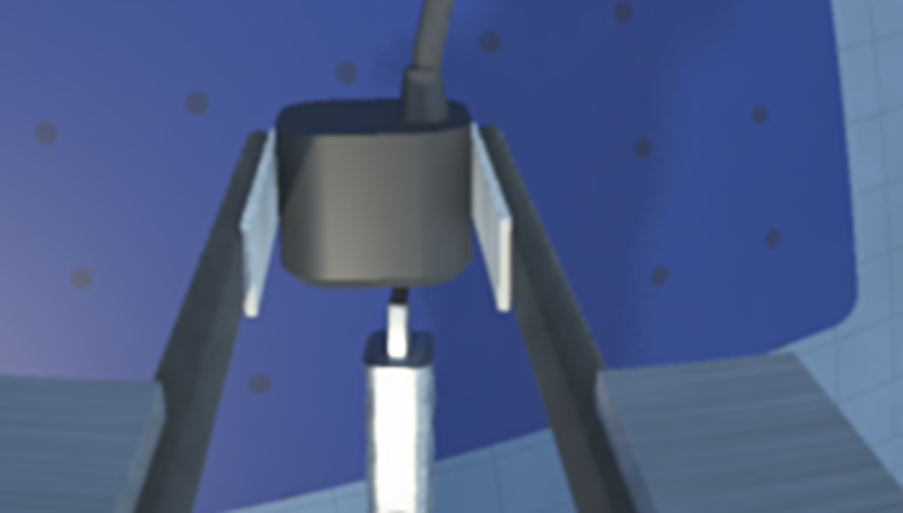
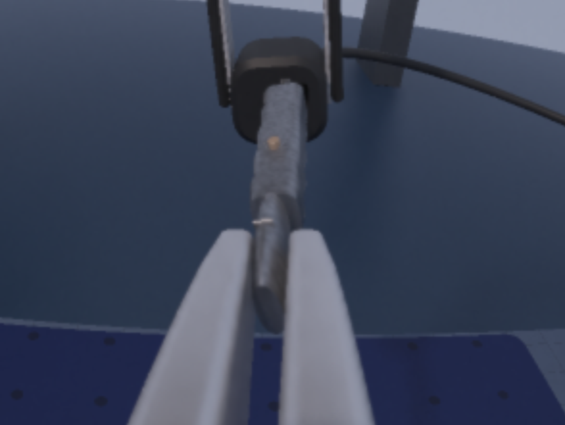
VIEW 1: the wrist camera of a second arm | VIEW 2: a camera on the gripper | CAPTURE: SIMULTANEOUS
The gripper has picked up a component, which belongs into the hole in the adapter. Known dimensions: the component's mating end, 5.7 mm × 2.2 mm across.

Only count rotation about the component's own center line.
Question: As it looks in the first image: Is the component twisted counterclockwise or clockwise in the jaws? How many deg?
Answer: 10 deg clockwise
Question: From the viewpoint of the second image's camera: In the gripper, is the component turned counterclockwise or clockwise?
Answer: Counterclockwise
